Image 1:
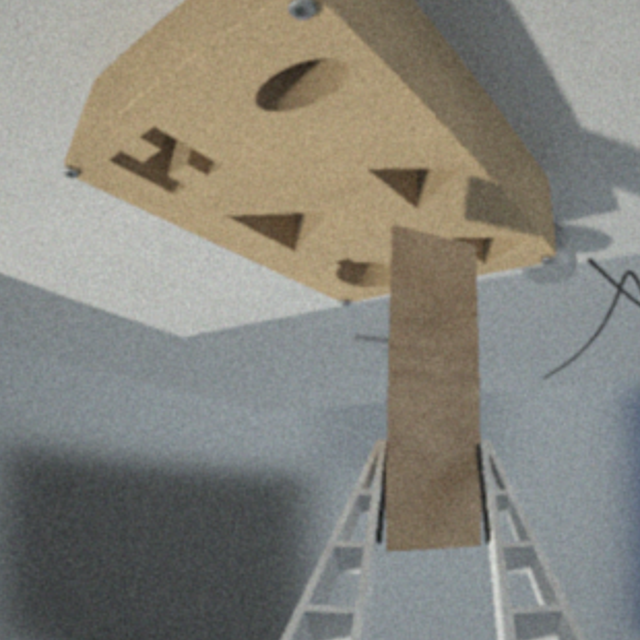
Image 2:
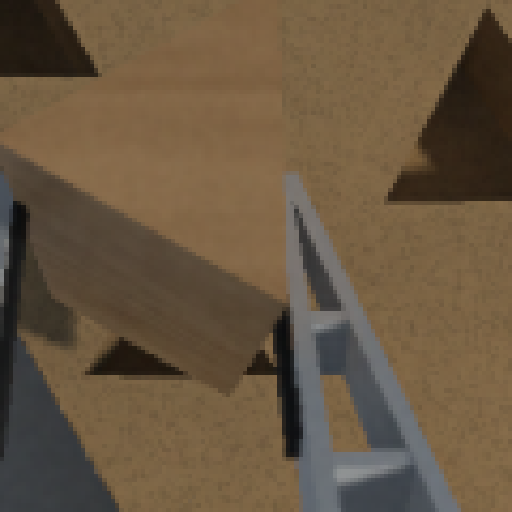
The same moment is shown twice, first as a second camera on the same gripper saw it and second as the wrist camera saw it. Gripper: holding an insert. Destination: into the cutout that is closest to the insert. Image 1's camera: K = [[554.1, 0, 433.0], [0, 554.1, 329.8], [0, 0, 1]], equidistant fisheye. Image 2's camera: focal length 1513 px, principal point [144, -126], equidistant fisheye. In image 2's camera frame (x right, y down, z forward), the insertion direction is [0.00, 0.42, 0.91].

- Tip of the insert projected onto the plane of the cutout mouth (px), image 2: [167, 318]
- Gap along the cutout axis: 25.5 mm
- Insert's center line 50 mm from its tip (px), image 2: [175, 238]

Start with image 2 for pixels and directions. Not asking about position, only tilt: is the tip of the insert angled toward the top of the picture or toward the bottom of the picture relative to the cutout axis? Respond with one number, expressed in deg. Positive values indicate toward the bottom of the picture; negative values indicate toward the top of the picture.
0
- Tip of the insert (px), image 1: [422, 245]
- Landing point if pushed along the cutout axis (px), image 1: [422, 183]
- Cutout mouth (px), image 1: [415, 183]
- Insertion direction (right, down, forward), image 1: [0.00, -0.96, 0.29]
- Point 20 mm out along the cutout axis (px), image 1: [415, 231]

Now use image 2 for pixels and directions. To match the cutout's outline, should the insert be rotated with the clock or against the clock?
against

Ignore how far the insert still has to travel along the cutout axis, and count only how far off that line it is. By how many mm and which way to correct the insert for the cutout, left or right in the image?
2.5 mm right

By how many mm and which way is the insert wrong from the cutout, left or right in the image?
2.5 mm left
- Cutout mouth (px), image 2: [181, 321]
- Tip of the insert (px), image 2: [169, 297]
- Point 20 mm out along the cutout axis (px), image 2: [184, 305]
